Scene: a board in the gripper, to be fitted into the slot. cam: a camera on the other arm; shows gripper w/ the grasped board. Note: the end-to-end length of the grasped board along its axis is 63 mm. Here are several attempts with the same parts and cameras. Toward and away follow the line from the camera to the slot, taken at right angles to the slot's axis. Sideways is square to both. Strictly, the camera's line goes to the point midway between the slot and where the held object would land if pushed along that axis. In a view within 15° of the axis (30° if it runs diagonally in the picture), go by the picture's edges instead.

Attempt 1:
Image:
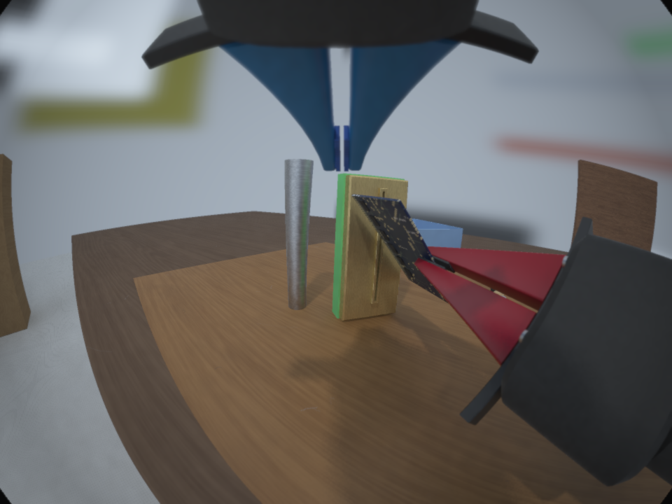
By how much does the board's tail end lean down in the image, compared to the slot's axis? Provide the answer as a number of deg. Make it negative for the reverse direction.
1
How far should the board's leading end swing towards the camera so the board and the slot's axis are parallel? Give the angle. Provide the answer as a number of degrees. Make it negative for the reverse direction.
-1
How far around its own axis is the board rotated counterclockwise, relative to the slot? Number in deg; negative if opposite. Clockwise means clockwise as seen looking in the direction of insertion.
40
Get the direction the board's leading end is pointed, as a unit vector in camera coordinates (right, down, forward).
[-0.34, -0.25, 0.91]
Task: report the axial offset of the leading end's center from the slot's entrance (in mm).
4 mm

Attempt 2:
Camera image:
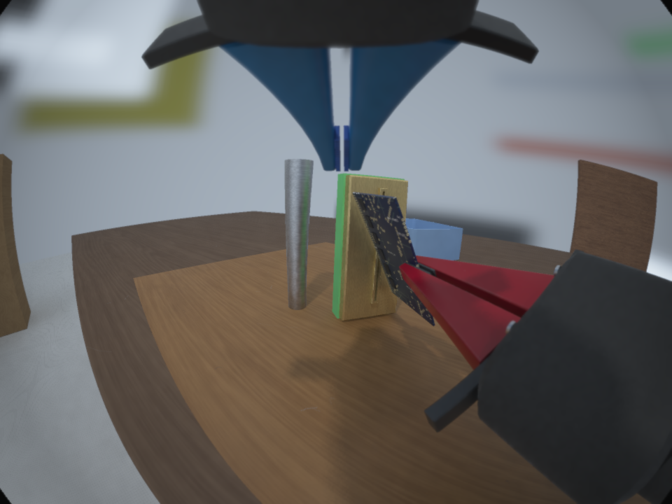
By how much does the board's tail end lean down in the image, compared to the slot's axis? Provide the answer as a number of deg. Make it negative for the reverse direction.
2
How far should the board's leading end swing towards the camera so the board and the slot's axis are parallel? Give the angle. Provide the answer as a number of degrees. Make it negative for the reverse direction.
1
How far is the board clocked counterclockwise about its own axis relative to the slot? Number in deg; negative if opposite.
27
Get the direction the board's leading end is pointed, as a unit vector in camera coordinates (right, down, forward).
[-0.29, -0.26, 0.92]
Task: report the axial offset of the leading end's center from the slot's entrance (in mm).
2 mm
